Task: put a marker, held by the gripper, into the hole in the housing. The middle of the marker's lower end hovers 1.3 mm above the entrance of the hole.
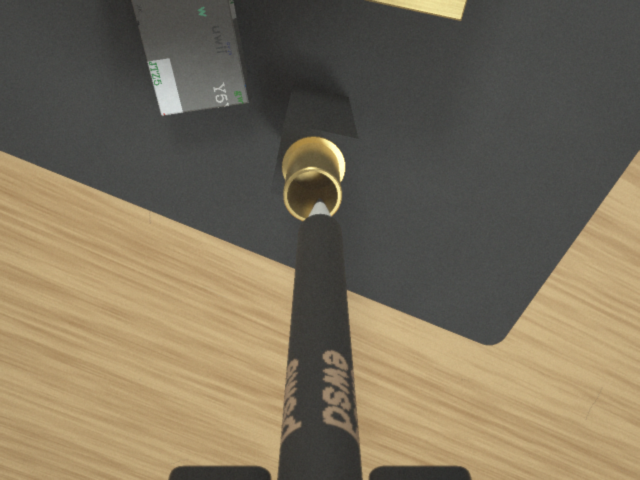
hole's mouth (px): (312, 196)
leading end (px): (319, 200)
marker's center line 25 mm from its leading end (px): (319, 232)
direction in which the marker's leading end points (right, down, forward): [0.00, -0.42, 0.91]
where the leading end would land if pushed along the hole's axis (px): (319, 198)
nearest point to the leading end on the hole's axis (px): (312, 197)
